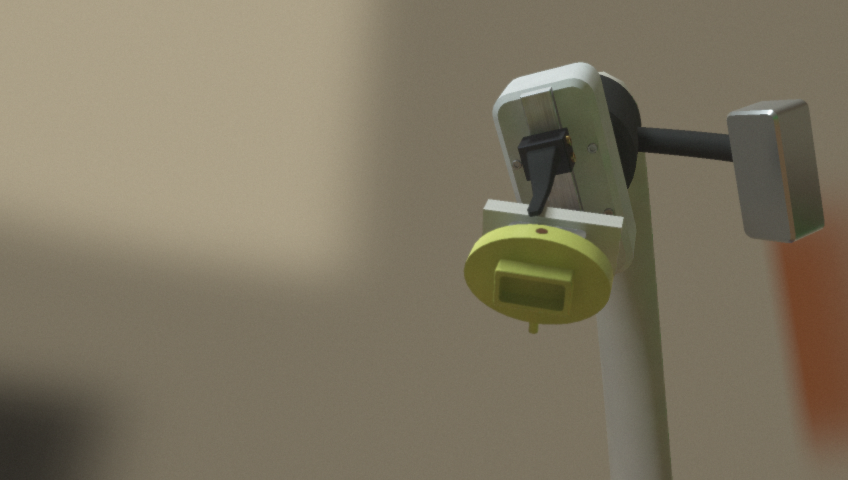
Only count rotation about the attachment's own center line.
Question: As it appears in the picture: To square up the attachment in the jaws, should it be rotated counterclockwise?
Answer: yes

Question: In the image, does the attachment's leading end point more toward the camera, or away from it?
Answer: toward
